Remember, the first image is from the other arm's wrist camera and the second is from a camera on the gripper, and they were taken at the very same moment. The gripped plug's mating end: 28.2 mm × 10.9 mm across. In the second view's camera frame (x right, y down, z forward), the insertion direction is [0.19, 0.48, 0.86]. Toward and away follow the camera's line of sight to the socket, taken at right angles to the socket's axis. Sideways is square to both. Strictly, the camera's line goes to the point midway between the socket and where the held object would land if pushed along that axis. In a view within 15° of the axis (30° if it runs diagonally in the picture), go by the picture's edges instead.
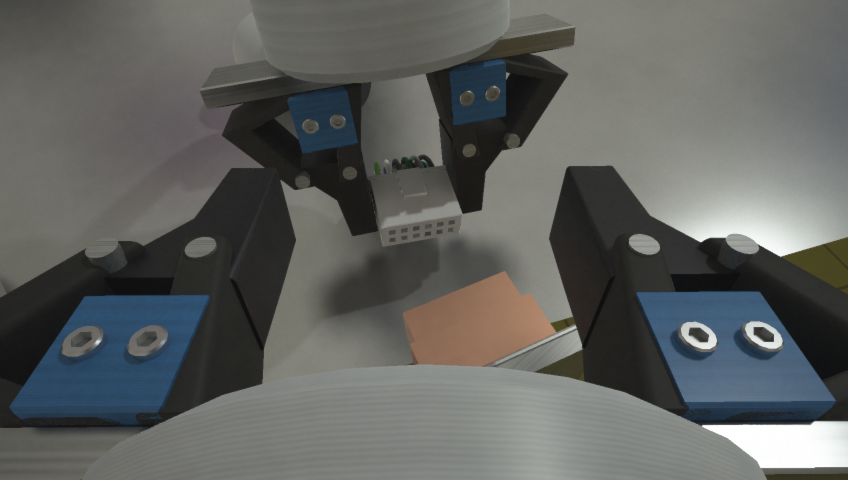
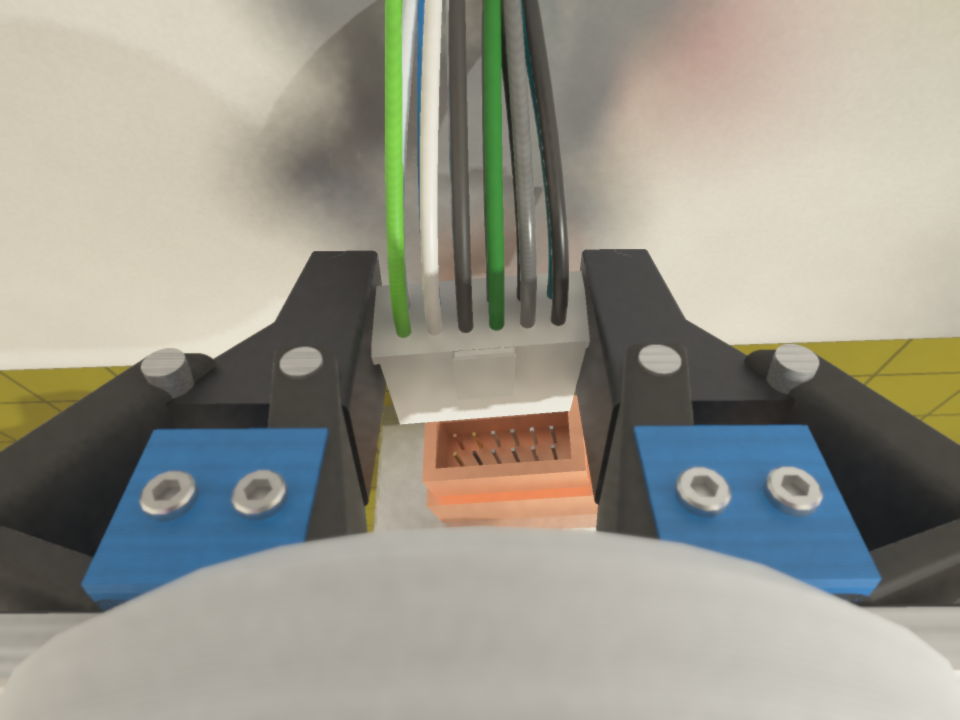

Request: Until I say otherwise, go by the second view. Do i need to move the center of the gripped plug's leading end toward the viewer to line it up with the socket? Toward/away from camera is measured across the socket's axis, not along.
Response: No

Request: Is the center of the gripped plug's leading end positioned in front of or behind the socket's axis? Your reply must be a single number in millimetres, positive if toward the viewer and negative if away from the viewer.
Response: 3

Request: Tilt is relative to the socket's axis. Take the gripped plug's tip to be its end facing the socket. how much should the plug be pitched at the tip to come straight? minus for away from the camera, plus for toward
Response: +4°

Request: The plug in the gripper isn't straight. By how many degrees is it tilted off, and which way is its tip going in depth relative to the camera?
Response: 4°, tip away from the camera

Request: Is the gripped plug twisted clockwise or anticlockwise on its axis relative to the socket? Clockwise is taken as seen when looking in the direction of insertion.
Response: Anticlockwise

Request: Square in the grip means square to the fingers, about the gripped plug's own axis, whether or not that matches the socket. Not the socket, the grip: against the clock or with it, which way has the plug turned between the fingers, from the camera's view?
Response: against

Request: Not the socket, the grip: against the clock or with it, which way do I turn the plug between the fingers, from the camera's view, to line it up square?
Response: with

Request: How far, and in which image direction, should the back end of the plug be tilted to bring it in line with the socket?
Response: 9° to the left

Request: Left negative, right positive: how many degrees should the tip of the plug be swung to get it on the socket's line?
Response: 9°
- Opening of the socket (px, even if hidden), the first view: x=454, y=304
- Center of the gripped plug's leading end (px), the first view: x=422, y=231
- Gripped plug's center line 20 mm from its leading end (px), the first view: x=410, y=189
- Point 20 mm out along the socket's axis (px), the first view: x=429, y=257
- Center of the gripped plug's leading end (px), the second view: x=482, y=388
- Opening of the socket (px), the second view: x=501, y=438
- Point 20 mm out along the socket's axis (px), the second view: x=483, y=398
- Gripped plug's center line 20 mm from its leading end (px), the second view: x=480, y=328
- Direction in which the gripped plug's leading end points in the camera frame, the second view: [0.02, 0.48, 0.88]
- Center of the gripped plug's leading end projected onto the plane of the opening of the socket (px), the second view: x=510, y=449
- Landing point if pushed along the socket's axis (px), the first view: x=459, y=298

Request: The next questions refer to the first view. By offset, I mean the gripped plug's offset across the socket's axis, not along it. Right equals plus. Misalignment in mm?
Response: 2 mm

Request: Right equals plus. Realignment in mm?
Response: -2 mm
